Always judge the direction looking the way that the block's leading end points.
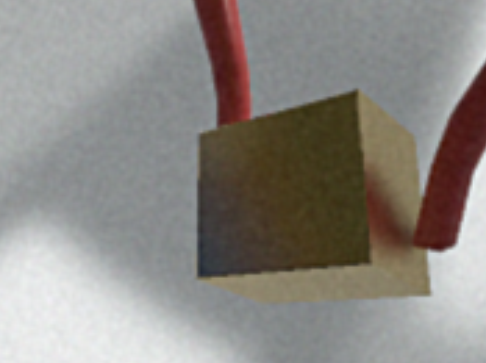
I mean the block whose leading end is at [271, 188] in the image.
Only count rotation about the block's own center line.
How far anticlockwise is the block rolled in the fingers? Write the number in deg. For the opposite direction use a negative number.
-18

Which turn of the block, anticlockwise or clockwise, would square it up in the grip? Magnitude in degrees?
Anticlockwise, 18 degrees
